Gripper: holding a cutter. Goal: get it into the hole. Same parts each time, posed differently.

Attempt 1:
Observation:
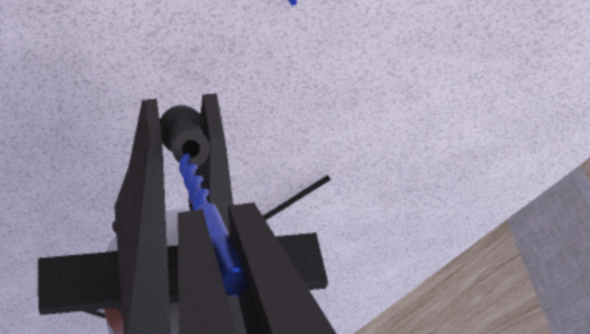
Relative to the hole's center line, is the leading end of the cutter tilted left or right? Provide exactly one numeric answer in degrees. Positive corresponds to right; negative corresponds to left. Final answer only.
0
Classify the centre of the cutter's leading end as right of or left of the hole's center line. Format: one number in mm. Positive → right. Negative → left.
-1.5
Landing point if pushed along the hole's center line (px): [183, 156]
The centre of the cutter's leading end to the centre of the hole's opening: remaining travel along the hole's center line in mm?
Unclear when looking along the axis: probably 0 to 17 mm. A look from the side would settle it.

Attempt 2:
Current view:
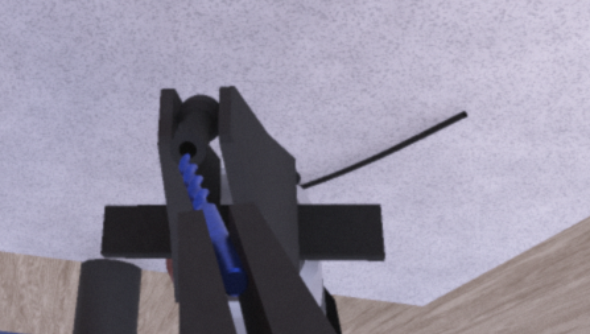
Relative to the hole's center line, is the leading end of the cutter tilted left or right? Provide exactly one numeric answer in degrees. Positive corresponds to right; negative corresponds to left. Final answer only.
-10
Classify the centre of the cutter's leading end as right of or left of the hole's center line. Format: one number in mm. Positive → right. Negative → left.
0.6
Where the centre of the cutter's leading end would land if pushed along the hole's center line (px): [191, 147]
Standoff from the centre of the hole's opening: 8.4 mm

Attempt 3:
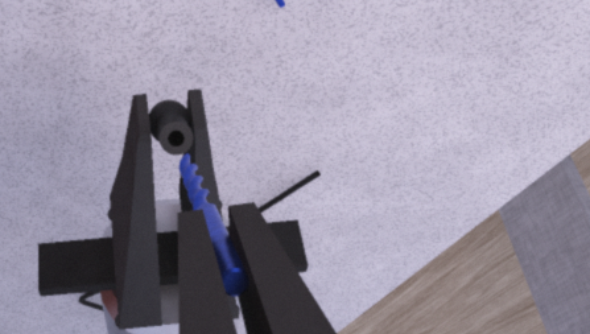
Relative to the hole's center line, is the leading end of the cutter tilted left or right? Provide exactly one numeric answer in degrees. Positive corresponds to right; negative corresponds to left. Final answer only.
0
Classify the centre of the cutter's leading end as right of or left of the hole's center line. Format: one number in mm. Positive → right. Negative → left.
0.0
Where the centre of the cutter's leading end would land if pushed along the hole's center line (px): [176, 138]
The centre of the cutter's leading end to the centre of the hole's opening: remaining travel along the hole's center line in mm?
Unclear when looking along the axis: probably 17 to 36 mm. A look from the side would settle it.
